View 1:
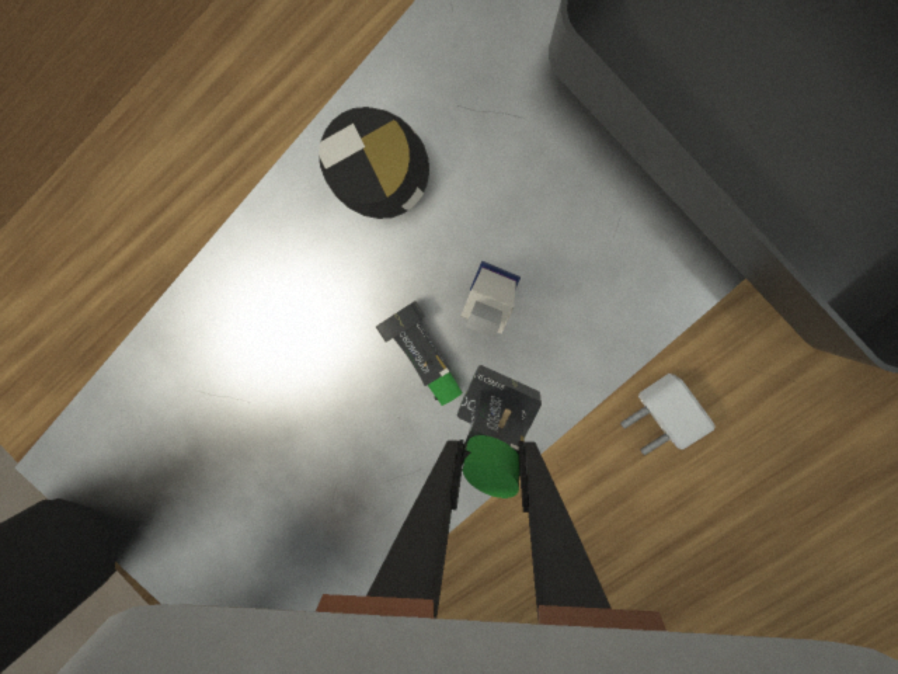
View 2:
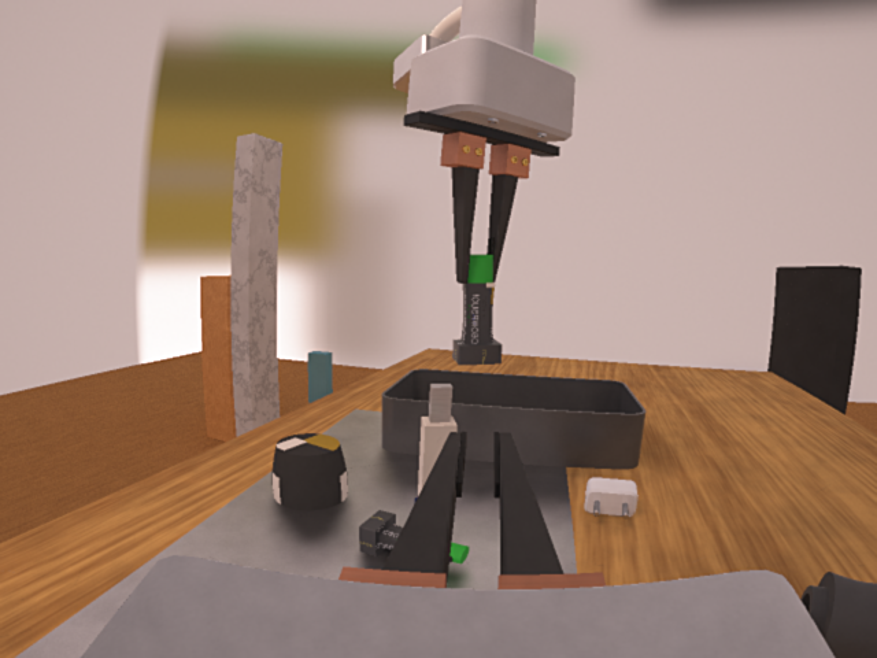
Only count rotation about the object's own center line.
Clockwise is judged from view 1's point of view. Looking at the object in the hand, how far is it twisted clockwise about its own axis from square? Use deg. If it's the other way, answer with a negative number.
+25

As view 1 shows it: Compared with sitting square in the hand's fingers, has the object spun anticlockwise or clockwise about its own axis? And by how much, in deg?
clockwise, 25 degrees

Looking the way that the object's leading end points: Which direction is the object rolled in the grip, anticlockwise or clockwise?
clockwise
